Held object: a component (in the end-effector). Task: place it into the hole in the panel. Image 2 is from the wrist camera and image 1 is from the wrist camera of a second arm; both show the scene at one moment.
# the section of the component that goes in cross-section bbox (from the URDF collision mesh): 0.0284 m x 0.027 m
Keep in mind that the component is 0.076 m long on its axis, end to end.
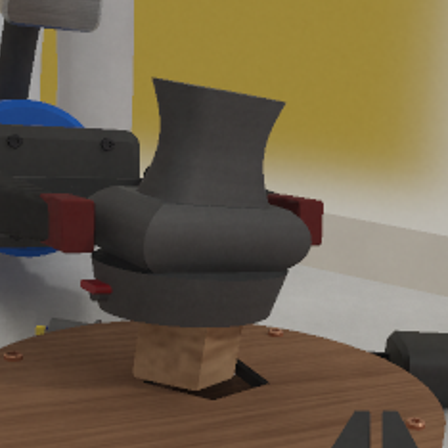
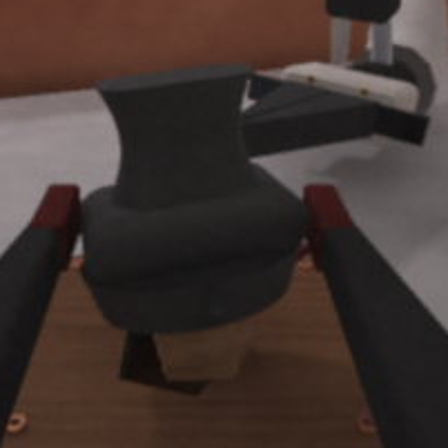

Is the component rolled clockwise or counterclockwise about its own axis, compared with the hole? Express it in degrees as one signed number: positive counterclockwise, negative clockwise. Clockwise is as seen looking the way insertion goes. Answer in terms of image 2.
14
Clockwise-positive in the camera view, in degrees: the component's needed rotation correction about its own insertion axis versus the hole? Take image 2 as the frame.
14°
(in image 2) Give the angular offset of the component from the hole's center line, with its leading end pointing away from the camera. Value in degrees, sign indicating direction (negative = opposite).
0
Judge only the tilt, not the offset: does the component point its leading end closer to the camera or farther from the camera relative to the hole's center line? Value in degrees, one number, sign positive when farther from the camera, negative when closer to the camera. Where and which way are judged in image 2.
0
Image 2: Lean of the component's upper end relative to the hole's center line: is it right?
No
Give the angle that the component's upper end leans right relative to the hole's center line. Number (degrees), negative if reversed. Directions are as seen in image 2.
-6
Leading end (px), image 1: [178, 372]
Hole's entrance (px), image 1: [205, 375]
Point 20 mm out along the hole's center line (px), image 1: [210, 306]
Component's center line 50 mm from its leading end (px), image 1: [206, 191]
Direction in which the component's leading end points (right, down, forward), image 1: [-0.19, 0.96, 0.22]
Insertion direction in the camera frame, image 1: [-0.11, 0.96, 0.27]
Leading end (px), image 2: [203, 351]
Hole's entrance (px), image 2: [175, 353]
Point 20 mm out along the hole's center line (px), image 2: [175, 289]
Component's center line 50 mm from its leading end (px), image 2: [185, 179]
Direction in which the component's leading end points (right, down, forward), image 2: [0.10, 0.95, 0.29]
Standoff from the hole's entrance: 1 mm
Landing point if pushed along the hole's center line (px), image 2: [203, 355]
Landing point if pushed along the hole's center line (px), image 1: [178, 377]
